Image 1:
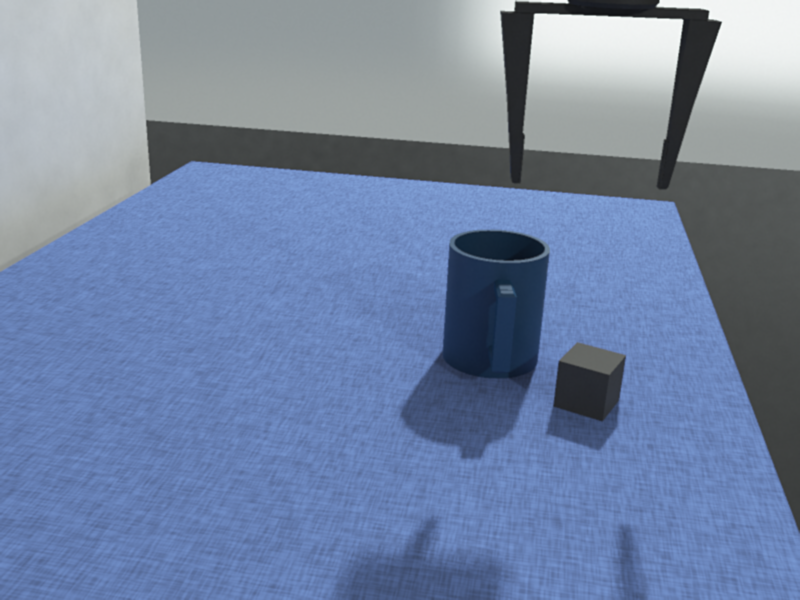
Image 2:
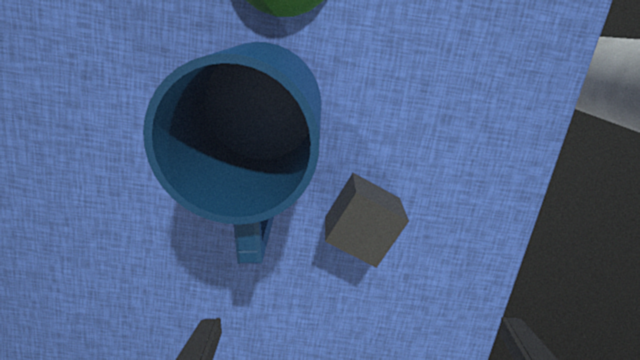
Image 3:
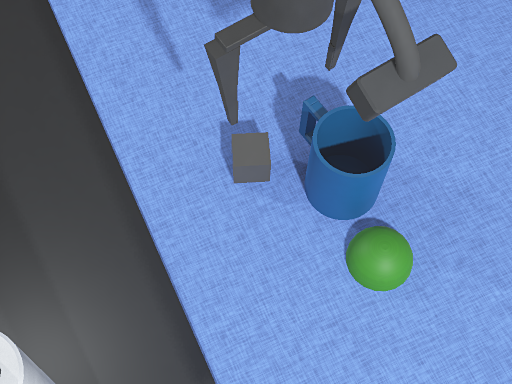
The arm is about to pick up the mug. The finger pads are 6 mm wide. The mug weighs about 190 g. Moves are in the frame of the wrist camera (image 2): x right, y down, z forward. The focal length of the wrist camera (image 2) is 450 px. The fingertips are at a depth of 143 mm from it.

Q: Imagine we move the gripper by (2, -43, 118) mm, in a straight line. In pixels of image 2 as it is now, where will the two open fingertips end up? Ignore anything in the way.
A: (269, 185) and (420, 184)

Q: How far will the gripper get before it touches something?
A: About 70 mm

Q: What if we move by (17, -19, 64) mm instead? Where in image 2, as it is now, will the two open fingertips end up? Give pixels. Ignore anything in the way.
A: (289, 238) and (481, 237)

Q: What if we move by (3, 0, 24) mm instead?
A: (243, 303) and (481, 303)
